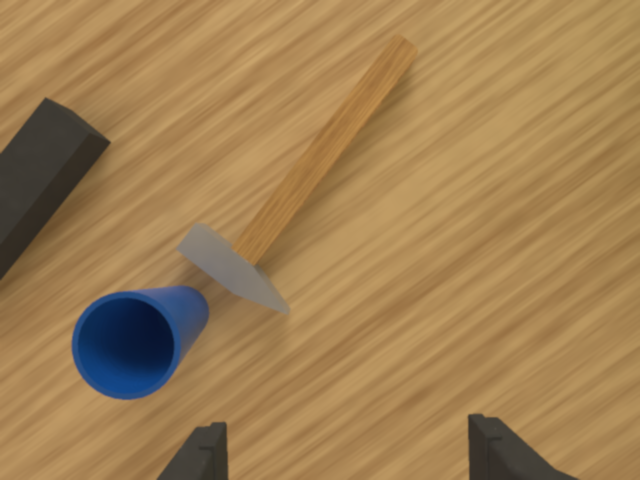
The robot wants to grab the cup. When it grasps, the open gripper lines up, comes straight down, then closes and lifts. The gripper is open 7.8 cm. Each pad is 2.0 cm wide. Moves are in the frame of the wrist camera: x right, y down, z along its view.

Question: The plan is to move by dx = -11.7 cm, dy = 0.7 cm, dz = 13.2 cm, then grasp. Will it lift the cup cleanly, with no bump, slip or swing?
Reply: Yes
